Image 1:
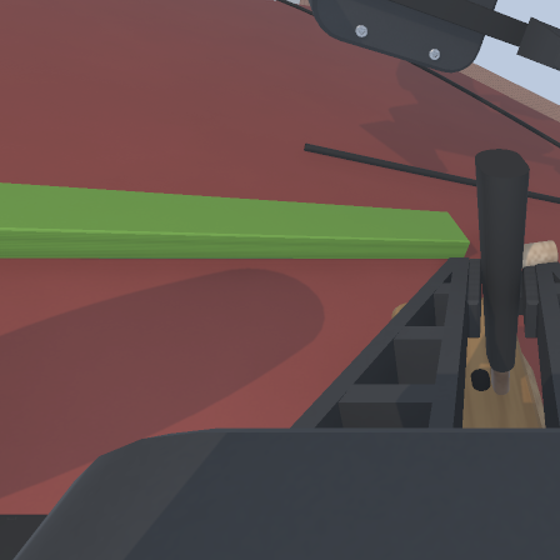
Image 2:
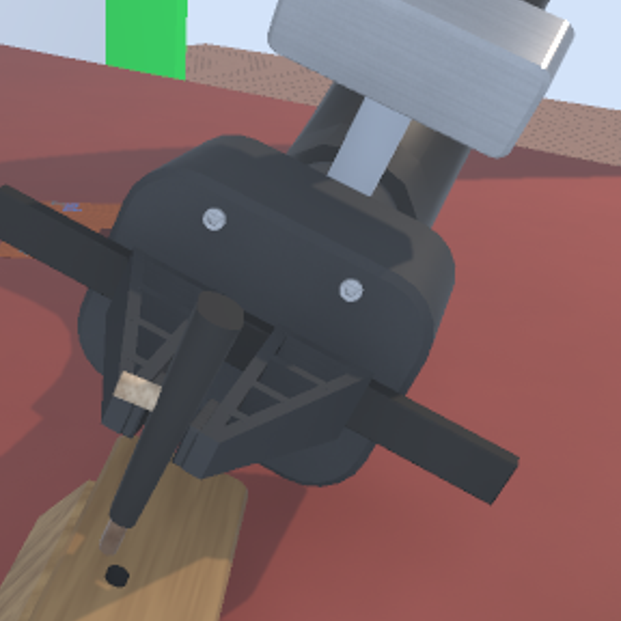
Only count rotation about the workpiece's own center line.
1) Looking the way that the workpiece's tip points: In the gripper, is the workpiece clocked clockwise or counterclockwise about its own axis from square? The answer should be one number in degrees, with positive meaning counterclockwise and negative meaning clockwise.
14
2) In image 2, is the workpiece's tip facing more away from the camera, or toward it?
Away
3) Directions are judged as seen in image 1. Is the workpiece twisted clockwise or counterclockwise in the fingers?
Counterclockwise
